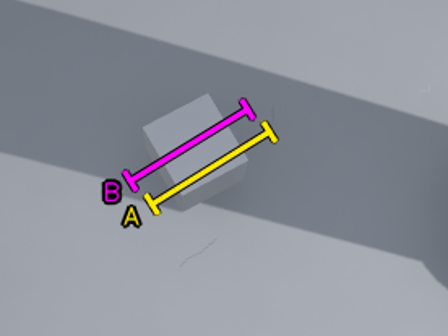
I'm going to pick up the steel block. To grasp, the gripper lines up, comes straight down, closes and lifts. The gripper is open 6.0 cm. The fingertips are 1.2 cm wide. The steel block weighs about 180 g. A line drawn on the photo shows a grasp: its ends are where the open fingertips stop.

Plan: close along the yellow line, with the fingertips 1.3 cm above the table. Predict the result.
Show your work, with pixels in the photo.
Open fingertips: (151, 204) and (269, 131)
Way in: clear.
The fingers overlap it by 0.9 cm from their tips.
Width at the pads: 3.0 cm
Once gripped, the pads press on it head-on.
Weight: about 180 g
Center of mass: (194, 155), 0.9 cm horizontally from the middle of where it's gripped
The pads can hold that.
Answer: It's held firmly, and lifts cleanly.
